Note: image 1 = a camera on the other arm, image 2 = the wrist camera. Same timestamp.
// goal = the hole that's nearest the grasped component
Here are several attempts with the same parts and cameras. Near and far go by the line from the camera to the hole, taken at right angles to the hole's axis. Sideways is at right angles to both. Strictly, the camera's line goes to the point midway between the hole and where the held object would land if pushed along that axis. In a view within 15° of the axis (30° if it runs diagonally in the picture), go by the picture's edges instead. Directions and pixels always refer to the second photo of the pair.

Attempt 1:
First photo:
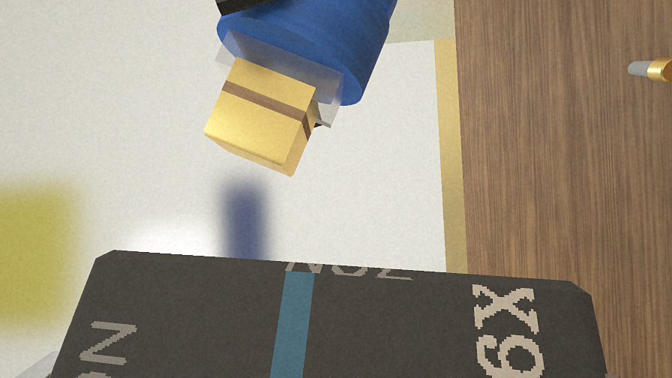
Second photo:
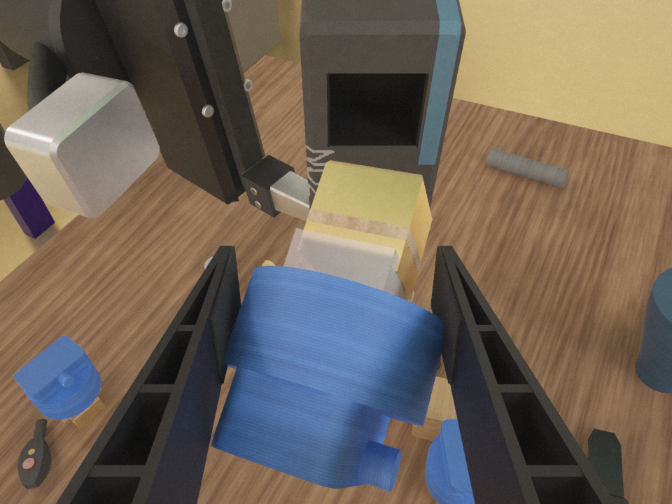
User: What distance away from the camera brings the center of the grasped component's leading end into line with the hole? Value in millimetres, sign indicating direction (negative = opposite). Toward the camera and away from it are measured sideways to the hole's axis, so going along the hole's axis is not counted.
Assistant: +6.0
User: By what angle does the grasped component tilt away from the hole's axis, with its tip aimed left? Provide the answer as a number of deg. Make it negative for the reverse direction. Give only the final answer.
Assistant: -19
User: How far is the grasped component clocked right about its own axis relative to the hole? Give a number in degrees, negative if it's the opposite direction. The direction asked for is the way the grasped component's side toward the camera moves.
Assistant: -12
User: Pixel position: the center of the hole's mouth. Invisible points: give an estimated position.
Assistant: (375, 113)
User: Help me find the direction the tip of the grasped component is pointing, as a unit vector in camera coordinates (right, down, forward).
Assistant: [0.29, -0.92, 0.26]

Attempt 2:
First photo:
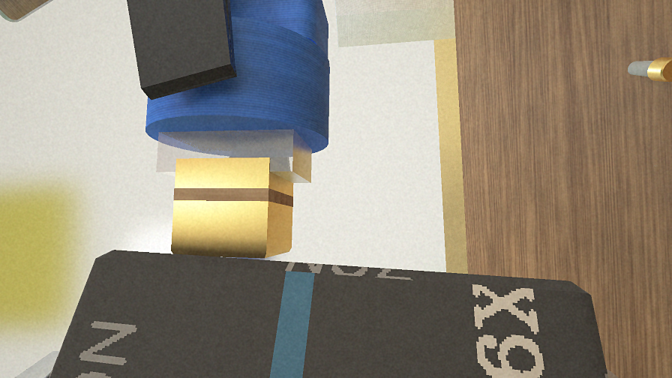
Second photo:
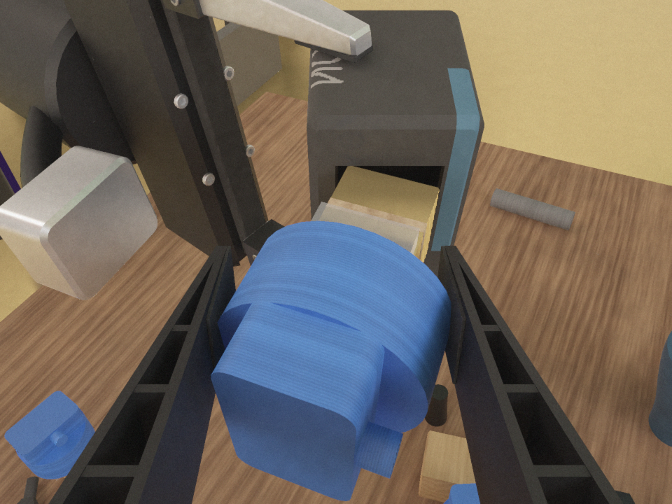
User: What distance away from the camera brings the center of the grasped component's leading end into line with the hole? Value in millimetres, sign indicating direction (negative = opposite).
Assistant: +4.3
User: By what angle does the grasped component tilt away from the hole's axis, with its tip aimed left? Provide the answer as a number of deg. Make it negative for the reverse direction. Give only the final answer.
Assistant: -20
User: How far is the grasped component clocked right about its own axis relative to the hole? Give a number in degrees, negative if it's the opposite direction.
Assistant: 0
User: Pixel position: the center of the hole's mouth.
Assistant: (386, 203)
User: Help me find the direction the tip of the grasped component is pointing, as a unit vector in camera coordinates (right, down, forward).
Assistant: [0.35, -0.72, 0.60]

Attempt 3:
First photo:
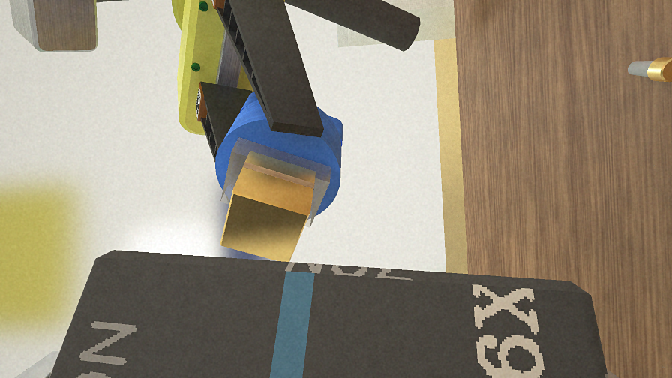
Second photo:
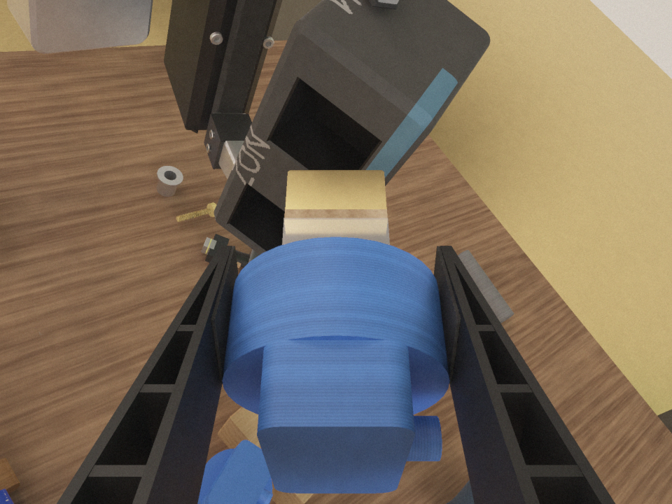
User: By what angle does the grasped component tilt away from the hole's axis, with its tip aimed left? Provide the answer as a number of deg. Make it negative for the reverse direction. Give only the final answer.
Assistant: +27
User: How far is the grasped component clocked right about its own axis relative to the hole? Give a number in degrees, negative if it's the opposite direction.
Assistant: -24
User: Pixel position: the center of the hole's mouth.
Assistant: (320, 141)
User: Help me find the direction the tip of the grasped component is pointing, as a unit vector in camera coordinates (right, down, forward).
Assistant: [0.00, -0.81, 0.59]

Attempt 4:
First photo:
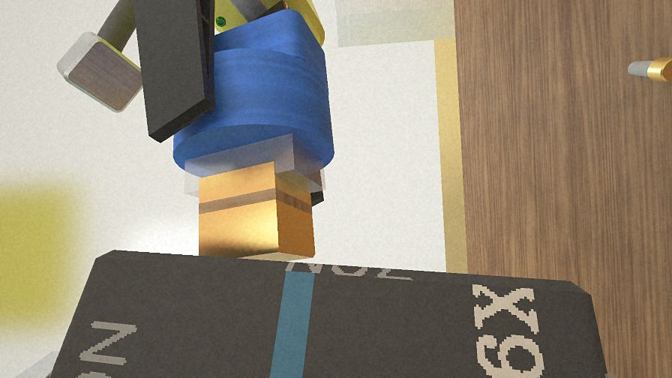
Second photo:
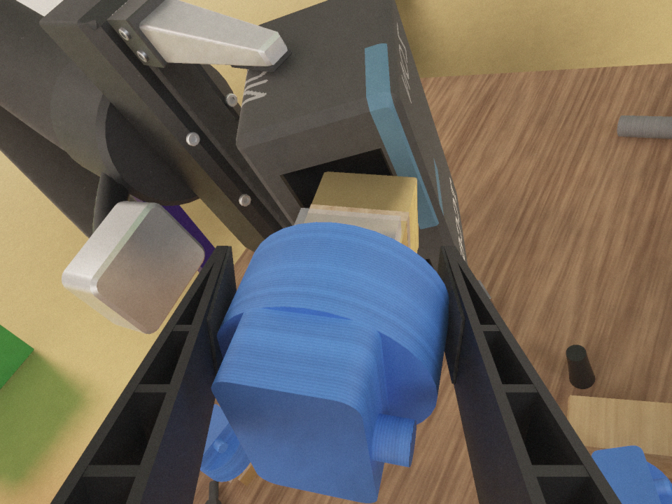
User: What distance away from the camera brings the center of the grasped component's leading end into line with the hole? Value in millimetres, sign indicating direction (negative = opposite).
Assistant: +2.5
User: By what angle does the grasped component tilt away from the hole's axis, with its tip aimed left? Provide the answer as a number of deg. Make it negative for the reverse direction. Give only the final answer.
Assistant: -13
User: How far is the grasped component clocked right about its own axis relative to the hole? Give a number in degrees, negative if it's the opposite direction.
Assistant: +13
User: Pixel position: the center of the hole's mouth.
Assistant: (347, 196)
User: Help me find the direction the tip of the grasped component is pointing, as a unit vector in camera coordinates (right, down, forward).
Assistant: [0.24, -0.73, 0.64]

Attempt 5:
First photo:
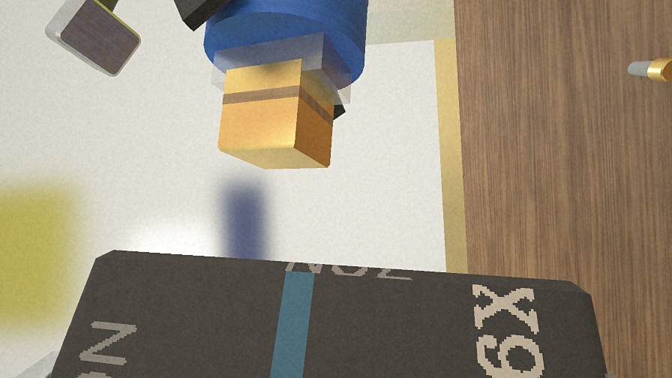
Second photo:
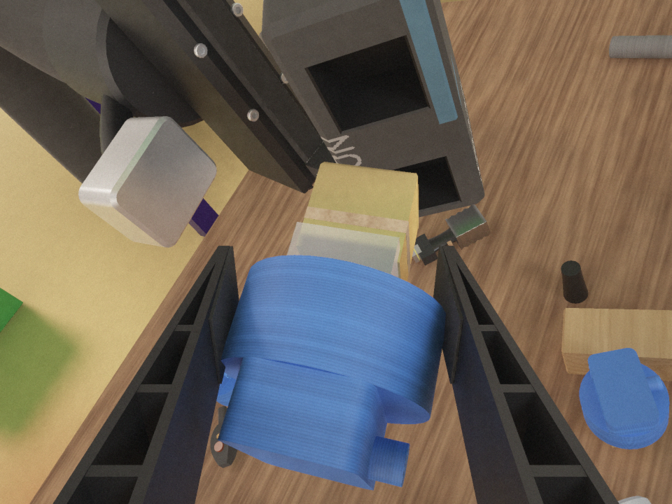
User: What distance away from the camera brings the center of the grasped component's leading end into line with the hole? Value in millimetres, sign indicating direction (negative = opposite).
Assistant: -2.6
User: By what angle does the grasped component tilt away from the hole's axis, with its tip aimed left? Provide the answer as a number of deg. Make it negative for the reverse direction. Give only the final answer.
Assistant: -16
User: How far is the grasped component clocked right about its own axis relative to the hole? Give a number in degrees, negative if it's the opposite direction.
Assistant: +13
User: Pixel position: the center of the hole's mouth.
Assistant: (370, 89)
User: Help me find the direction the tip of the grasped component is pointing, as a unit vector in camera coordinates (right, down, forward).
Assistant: [0.24, -0.88, 0.40]

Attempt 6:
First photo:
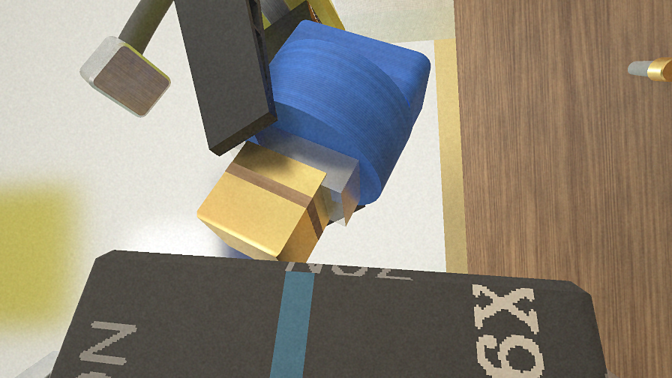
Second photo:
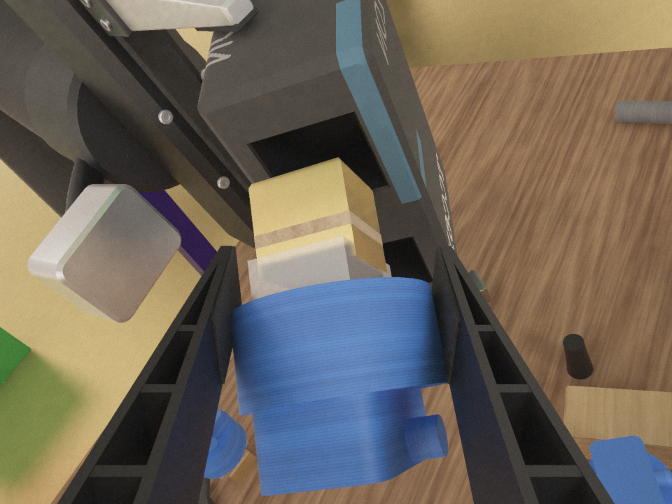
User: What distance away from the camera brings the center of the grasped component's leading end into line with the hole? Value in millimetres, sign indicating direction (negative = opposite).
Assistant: -0.1
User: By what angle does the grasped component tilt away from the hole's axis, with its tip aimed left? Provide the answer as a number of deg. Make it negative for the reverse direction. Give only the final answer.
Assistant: +9
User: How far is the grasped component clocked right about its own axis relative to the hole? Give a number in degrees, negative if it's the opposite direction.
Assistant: -2
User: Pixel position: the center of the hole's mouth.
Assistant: (321, 167)
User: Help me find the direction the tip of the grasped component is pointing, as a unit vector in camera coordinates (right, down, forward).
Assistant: [-0.15, -0.95, 0.27]
